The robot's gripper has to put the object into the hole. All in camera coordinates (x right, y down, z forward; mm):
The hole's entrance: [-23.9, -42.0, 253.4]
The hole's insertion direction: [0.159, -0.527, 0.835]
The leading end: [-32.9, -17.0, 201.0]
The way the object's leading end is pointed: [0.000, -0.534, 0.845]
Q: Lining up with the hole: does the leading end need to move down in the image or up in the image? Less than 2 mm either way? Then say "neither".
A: down
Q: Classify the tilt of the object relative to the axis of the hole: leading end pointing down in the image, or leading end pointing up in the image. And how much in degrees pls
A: 0.0 degrees
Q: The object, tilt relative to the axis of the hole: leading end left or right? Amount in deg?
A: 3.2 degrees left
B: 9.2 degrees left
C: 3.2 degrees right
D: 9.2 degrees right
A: B
